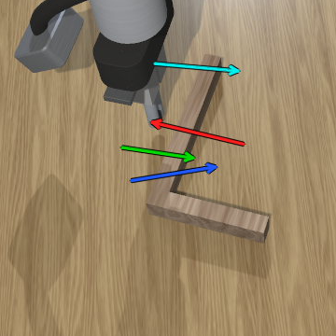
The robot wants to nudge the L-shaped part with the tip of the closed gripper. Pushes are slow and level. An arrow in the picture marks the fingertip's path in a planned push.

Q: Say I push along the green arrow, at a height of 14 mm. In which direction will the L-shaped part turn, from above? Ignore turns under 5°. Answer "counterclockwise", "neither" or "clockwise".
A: neither
